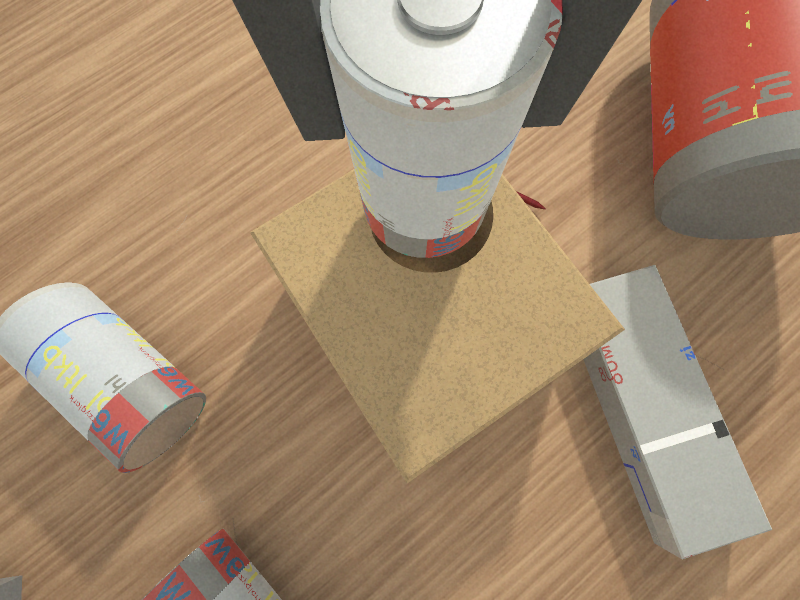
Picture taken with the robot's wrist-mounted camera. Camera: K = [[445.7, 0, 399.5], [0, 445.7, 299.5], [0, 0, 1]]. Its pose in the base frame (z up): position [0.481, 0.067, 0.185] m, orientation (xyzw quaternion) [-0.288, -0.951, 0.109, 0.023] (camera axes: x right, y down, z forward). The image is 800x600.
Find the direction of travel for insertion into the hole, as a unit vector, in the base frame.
[0.00, 0.00, -1.00]

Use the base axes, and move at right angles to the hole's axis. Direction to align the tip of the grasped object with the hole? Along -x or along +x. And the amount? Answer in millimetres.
-x, 1.7 mm

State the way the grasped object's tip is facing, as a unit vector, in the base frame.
[0.00, 0.00, -1.00]

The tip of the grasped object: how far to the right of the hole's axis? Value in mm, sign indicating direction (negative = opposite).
-2.0

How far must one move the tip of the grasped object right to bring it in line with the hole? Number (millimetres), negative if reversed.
2.0

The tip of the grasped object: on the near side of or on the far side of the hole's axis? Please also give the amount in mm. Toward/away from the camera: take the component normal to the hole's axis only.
Near side, 0.3 mm

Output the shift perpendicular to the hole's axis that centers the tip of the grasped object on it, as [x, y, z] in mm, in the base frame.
[-1.7, 1.1, 0.0]
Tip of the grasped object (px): (424, 199)
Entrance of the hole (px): (430, 212)
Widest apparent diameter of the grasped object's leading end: 123 px
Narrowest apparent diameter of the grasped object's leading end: 113 px
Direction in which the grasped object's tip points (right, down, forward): [0.02, 0.22, 0.98]
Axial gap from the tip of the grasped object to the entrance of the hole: 8.7 mm
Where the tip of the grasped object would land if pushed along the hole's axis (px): (423, 212)
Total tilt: 0 degrees
